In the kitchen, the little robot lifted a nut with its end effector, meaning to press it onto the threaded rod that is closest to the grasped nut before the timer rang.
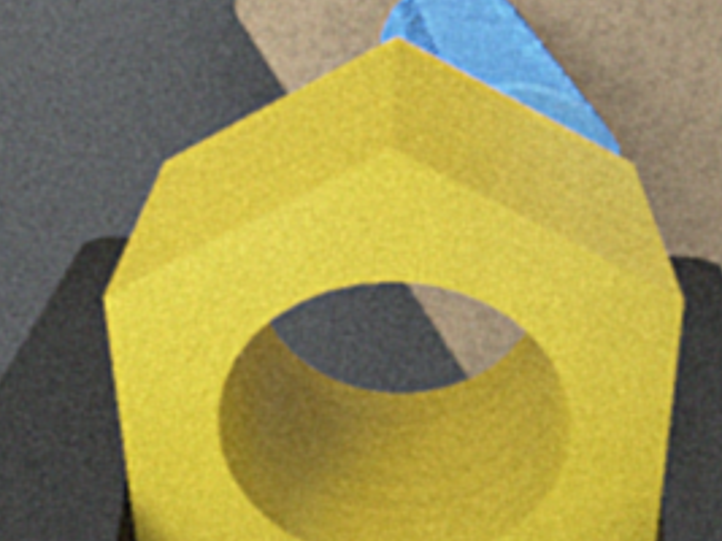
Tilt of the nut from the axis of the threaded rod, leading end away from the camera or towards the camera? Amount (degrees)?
8 degrees towards

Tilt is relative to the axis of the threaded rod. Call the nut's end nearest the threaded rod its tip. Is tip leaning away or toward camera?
toward

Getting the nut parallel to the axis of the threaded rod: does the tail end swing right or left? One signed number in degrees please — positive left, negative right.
-5

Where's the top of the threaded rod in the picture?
(512, 194)

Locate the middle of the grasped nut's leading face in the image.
(398, 276)

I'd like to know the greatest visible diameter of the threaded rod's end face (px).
215

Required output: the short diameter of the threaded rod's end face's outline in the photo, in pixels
200

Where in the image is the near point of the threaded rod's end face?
(489, 93)

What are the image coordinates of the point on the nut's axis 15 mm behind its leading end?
(395, 384)

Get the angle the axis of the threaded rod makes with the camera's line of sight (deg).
20

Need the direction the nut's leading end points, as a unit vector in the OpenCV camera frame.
[0.02, -0.43, 0.90]

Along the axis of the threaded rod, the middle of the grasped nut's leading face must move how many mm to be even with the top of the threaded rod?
18.2 mm

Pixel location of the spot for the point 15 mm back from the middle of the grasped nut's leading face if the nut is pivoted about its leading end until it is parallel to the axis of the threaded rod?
(406, 356)

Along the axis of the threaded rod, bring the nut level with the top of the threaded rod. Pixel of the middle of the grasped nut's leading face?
(392, 206)

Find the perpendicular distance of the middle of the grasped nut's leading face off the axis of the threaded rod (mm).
12.2
